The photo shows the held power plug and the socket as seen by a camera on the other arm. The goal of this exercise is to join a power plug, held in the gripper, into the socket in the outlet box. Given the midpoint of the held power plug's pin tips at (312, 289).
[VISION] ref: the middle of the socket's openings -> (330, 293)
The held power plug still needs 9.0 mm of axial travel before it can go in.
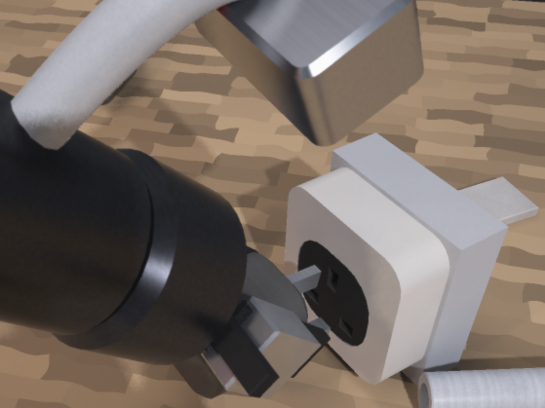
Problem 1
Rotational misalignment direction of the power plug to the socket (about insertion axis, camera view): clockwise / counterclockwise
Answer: clockwise
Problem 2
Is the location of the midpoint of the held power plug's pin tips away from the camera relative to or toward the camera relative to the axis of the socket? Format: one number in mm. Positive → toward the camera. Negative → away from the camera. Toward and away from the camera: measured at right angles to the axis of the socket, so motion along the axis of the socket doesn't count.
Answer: 5
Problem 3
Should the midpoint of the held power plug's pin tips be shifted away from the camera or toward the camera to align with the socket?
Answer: away
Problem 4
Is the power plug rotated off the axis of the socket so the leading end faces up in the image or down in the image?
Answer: down
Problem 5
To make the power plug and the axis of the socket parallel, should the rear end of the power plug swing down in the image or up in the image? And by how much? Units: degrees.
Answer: 2° down
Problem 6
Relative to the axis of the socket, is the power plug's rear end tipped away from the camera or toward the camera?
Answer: toward
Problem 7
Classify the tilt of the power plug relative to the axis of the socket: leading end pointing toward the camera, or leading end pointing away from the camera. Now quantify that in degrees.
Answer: 6° away
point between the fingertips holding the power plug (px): (273, 311)
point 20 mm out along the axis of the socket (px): (288, 314)
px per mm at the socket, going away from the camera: 1.3
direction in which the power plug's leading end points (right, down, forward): [0.84, -0.36, 0.41]
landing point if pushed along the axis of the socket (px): (331, 280)
